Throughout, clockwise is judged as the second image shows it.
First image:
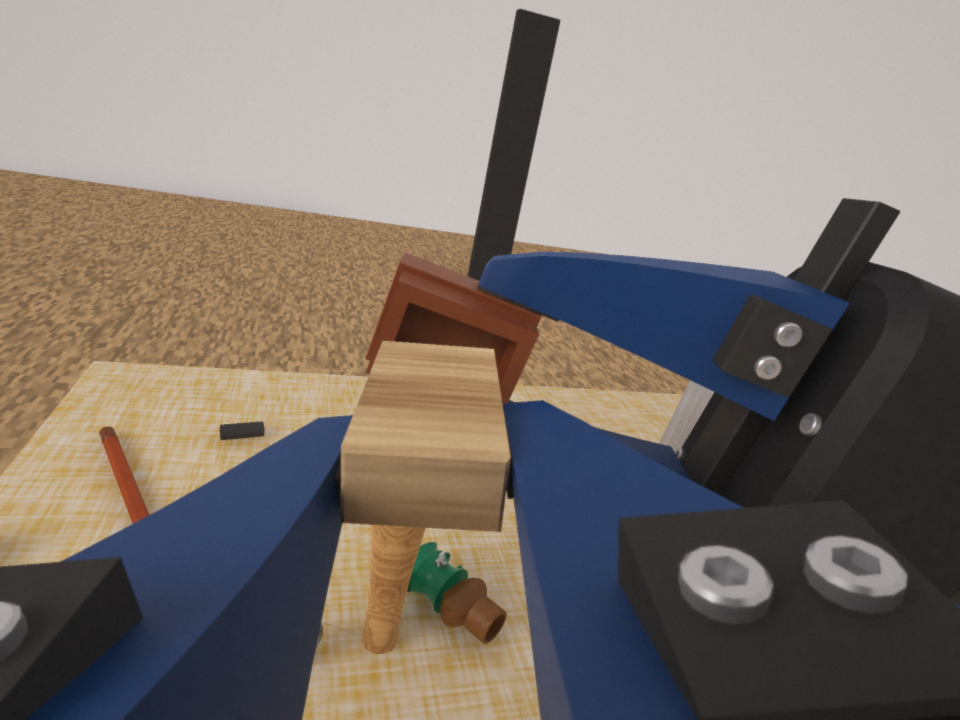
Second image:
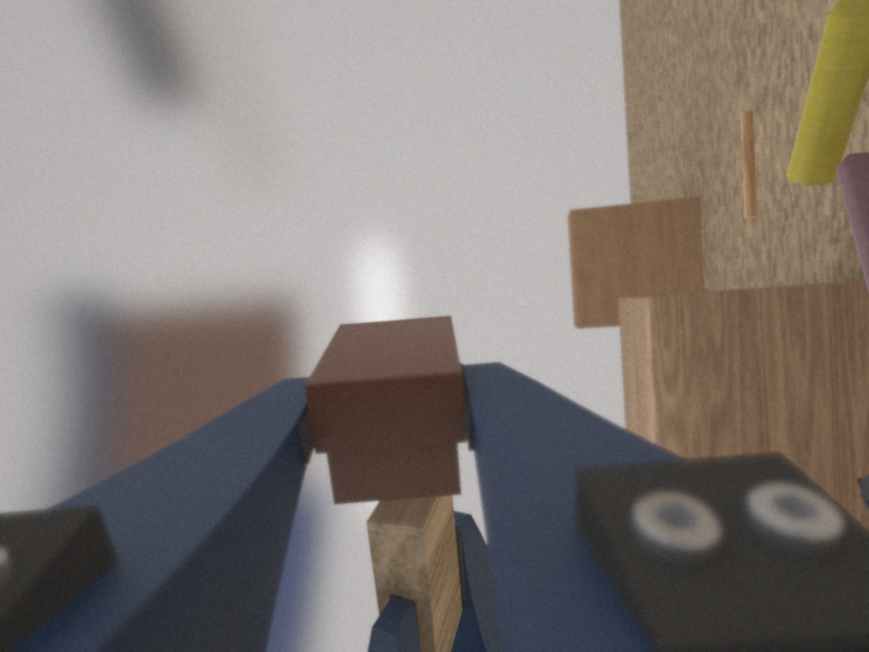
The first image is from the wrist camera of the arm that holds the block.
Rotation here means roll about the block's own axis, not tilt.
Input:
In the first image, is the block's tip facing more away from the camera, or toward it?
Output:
away
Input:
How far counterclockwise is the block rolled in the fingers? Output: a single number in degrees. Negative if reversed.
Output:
9
